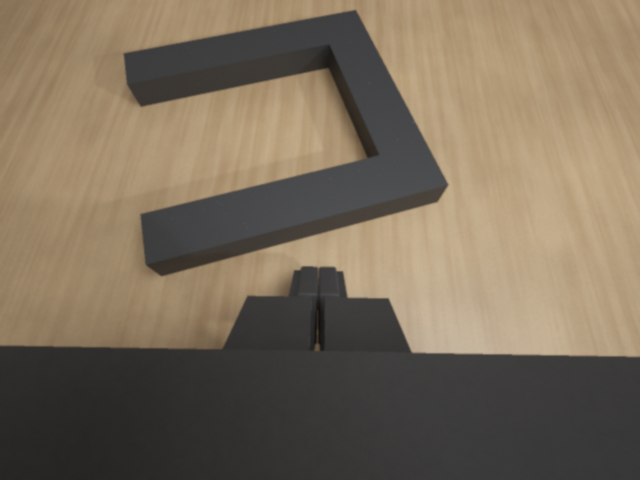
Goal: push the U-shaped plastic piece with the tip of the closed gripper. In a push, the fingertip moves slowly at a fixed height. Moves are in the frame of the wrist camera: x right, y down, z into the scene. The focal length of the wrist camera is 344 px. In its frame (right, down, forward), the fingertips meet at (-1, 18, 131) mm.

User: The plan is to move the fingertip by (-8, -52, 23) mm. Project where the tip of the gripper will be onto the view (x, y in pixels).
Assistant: (301, 164)

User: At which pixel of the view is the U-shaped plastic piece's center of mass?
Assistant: (296, 118)

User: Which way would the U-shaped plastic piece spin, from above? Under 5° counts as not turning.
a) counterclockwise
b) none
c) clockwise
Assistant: b
